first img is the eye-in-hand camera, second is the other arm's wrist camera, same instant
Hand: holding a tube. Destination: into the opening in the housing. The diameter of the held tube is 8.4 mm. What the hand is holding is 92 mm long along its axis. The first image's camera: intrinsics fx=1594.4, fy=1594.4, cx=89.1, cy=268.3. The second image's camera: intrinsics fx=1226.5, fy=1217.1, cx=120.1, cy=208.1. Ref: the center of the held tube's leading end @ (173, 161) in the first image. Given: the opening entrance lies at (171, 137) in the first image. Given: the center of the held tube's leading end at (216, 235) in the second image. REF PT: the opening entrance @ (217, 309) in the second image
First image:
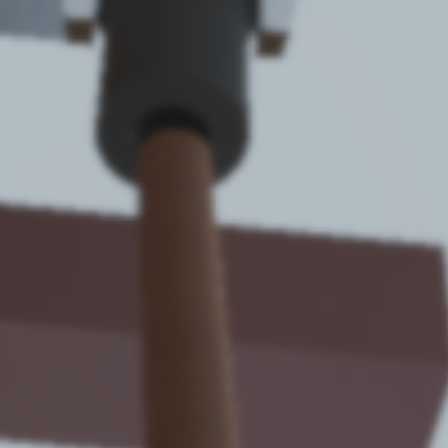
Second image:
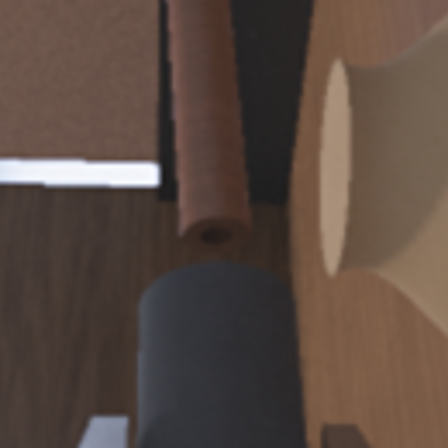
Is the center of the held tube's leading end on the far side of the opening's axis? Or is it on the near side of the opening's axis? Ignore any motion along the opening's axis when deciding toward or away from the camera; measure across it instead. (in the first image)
near side
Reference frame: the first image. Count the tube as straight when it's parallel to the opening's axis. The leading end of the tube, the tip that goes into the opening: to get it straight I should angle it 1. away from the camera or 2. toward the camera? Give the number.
2
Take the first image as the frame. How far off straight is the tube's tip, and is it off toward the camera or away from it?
7°, away from the camera
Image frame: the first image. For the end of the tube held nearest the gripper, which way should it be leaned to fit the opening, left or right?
left
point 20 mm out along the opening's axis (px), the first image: (167, 250)
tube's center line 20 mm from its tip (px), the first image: (179, 266)
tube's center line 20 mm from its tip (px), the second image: (206, 107)
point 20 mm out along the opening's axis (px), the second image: (213, 184)
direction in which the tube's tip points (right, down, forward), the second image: [0.02, 0.83, -0.55]
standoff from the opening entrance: 8.7 mm
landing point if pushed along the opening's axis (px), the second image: (218, 292)
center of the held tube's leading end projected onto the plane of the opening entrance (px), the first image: (175, 114)
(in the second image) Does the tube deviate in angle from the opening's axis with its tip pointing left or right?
right
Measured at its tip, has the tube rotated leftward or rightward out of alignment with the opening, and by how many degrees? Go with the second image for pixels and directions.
Rightward, 2°
